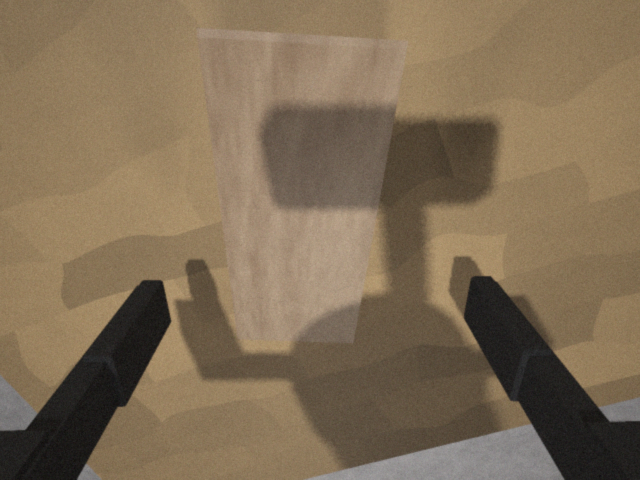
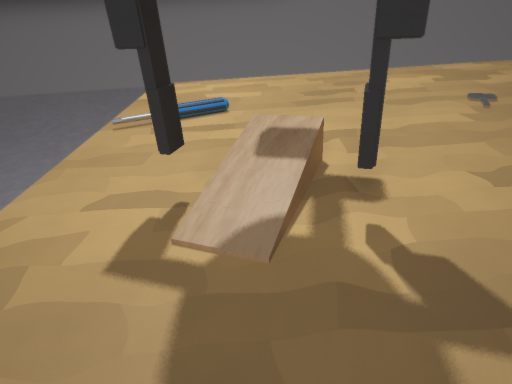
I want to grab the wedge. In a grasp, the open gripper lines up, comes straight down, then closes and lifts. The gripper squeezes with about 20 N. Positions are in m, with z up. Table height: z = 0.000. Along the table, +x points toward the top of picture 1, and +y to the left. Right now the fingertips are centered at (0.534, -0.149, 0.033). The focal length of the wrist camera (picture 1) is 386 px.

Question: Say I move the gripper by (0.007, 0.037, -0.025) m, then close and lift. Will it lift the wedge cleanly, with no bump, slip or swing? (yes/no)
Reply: no

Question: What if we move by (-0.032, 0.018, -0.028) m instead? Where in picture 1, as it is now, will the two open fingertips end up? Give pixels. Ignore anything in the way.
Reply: (160, 326) and (389, 323)
